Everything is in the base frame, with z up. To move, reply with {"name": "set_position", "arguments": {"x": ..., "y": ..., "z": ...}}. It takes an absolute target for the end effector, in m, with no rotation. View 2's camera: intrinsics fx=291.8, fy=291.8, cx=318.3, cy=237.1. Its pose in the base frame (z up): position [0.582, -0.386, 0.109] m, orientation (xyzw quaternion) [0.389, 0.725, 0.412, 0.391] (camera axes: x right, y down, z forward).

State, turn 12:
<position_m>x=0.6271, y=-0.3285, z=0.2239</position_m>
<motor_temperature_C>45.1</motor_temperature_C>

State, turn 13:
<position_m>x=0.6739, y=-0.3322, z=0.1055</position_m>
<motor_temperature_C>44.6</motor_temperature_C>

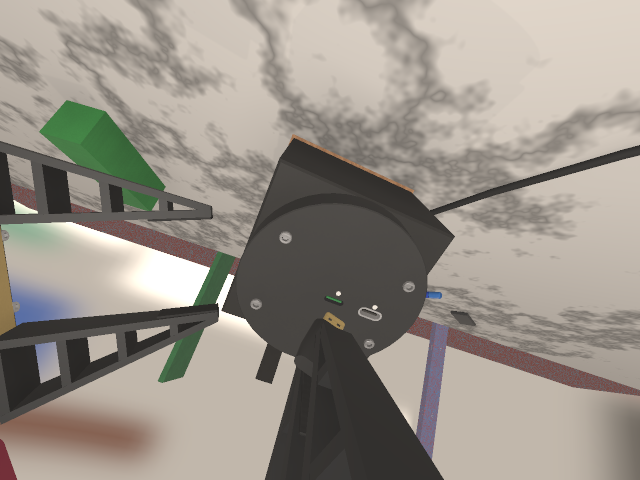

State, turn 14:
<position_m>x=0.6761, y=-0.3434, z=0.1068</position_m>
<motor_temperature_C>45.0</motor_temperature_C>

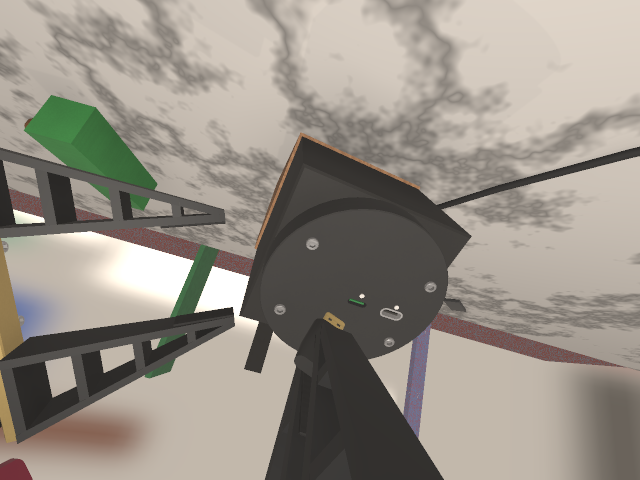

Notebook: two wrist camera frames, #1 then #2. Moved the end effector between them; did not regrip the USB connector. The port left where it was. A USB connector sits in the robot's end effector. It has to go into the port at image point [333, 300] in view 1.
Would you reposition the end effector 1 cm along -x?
{"name": "set_position", "arguments": {"x": 0.6661, "y": -0.3434, "z": 0.1068}}
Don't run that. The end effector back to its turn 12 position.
{"name": "set_position", "arguments": {"x": 0.6271, "y": -0.3285, "z": 0.2239}}
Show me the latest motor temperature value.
45.0 C
